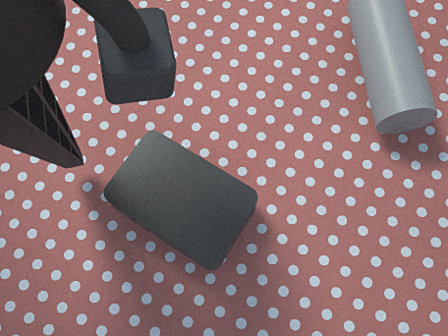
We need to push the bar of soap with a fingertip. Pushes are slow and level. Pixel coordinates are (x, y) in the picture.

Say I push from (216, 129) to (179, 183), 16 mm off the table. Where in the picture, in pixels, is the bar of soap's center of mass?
(182, 199)

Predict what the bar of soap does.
It slides, and turns counterclockwise by about 15° (seen from above).
